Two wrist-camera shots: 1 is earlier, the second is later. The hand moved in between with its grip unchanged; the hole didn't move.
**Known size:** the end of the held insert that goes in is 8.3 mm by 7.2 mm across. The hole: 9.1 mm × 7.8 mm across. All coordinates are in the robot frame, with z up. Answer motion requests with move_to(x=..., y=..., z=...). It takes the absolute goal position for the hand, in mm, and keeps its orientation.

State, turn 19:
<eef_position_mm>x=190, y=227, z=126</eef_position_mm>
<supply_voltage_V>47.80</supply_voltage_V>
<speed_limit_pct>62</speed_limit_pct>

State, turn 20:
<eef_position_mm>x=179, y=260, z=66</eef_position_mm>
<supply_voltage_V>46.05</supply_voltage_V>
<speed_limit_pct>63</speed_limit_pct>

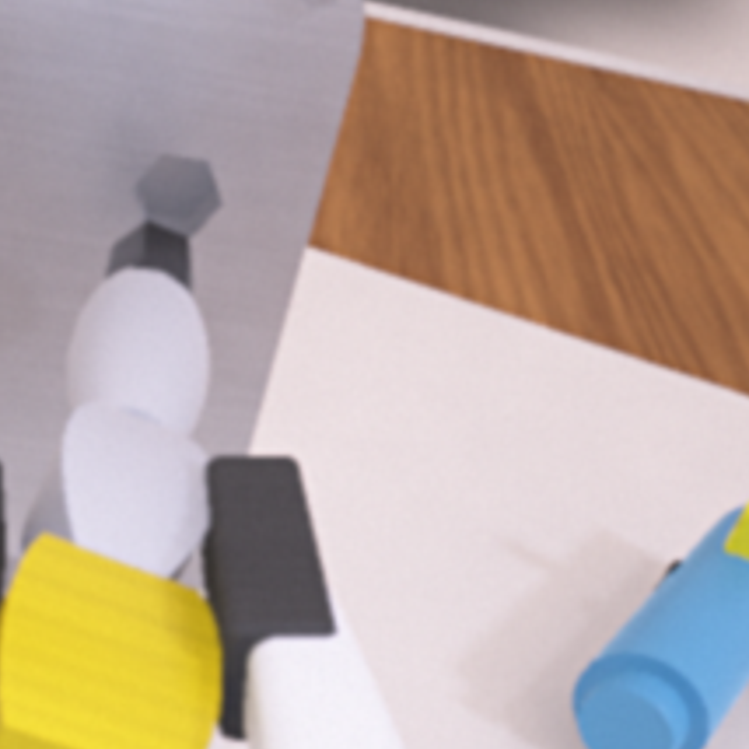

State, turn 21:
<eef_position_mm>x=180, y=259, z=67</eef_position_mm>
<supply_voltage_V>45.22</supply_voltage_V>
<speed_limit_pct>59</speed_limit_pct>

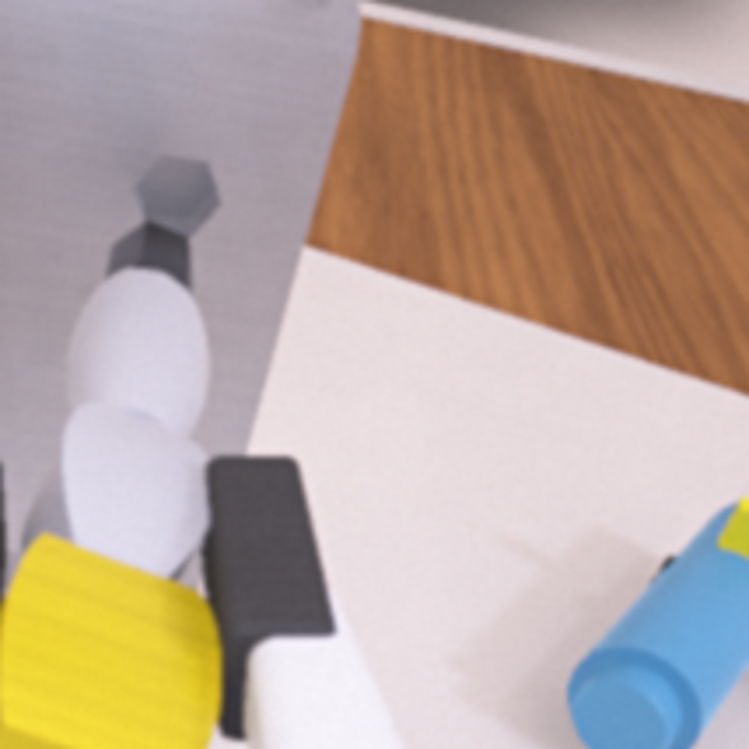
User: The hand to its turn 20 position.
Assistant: move_to(x=179, y=260, z=66)

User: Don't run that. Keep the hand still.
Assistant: move_to(x=180, y=259, z=67)
